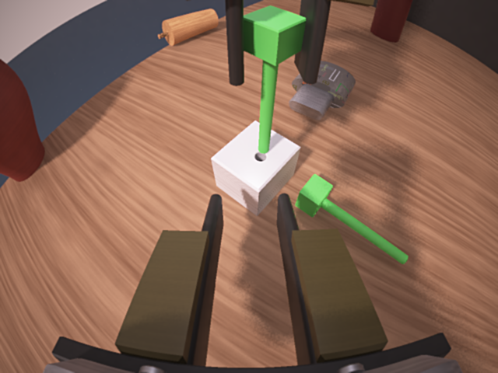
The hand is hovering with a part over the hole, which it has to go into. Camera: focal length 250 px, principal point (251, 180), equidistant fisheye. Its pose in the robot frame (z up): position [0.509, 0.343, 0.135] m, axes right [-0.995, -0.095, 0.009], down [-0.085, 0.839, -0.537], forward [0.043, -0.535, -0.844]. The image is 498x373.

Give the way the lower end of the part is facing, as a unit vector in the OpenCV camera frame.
[-0.01, 0.48, 0.87]

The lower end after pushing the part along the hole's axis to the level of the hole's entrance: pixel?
(263, 150)

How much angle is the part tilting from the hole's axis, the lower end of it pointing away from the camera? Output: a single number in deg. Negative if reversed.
3

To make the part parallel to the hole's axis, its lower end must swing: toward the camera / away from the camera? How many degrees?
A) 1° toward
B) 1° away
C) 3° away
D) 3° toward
D

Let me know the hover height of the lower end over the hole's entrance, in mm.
0.3 mm

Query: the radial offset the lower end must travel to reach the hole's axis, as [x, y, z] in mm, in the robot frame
[1.2, 4.3, 0.0]

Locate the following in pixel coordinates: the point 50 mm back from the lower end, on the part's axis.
(269, 75)

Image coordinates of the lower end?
(263, 149)

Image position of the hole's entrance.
(260, 156)

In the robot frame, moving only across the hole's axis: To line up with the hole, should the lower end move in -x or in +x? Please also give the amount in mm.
+x, 1.2 mm

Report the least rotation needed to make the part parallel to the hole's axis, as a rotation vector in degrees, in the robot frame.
[3, 1, 0]

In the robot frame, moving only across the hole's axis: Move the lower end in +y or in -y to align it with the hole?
+y

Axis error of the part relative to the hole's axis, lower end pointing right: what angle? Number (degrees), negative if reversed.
0

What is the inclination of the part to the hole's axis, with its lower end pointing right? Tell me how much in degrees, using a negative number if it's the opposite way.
0

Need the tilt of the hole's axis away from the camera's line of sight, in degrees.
38°

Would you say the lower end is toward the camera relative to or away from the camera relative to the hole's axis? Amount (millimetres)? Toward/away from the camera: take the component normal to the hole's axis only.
Away, 4.3 mm

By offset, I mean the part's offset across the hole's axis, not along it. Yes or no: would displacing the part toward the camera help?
Yes

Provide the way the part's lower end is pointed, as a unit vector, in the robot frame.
[0.01, -0.06, -1.00]
